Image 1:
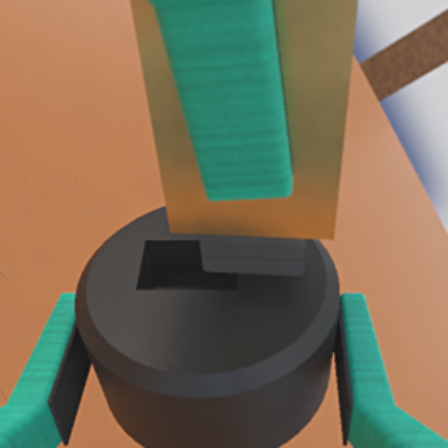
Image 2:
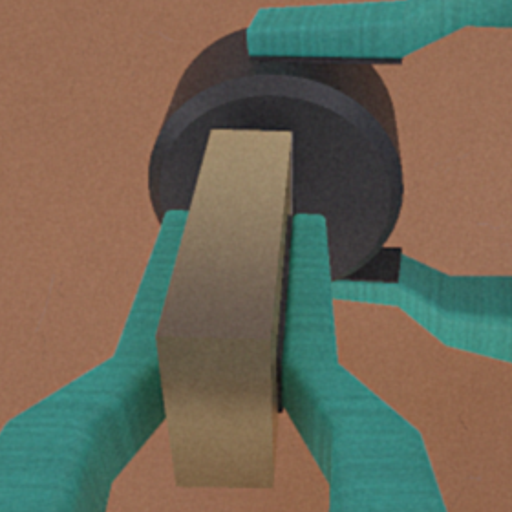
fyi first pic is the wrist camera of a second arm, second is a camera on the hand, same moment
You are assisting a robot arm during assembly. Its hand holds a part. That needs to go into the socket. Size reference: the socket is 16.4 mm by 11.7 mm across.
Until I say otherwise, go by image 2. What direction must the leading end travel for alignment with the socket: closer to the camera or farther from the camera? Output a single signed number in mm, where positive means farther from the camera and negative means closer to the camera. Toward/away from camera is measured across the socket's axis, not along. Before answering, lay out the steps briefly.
Image 2: leading end at (258, 171), socket at (262, 216)
Image 1: leading end at (256, 250), socket at (189, 264)
Let g be the gap along the axis, d the offset away from image 2's camera, and s the offset to the right in image 2
s ≈ -1.7 mm
In image 2 it looks -7.1 mm out along the axis: 0.57 g + 0.82 d + 0.01 s = -7.1
In image 1 it looks 11.0 mm across the axis (right is positive): -0.92 d - 0.39 s = 11.0
Solving: g = 3.7 mm, d = -11.2 mm
=> 11.2

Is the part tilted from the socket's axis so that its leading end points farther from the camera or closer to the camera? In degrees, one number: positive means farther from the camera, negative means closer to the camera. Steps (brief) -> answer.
If it were straight, the part would be seen about 31° from end-on
It's seen about 32° from end-on
Its tail end leans 32 - 31 = 1° farther from the camera, so its leading end points closer to the camera
=> -1

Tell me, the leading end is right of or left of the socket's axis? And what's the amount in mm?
1.7 mm left

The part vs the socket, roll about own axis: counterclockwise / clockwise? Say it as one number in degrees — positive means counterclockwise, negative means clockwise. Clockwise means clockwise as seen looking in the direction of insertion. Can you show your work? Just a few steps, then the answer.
Across its leading end, its midline runs from (226, 170) to (290, 172)
Matched to the socket, that would run from (226, 172) to (290, 170)
So it's rolled about 4° clockwise
=> -4

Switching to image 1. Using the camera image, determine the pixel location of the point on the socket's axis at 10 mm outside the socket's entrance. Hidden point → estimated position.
(182, 219)

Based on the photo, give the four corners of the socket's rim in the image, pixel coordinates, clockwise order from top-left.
(145, 240), (239, 240), (236, 290), (135, 290)

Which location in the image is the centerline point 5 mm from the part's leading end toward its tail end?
(255, 227)

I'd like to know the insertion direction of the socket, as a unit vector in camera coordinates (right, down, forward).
[0.00, 0.64, 0.76]

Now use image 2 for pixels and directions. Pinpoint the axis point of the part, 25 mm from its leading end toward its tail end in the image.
(243, 267)

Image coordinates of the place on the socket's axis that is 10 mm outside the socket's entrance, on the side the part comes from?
(257, 250)

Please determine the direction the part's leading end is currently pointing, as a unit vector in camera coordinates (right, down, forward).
[-0.01, -0.59, 0.81]

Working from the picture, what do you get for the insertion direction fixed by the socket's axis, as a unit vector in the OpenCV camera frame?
[-0.01, -0.58, 0.81]

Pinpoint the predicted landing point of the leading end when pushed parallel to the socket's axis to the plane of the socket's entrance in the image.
(260, 159)

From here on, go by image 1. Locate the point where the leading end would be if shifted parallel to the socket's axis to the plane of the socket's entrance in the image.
(256, 267)

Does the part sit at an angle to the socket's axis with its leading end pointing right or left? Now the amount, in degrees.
0°
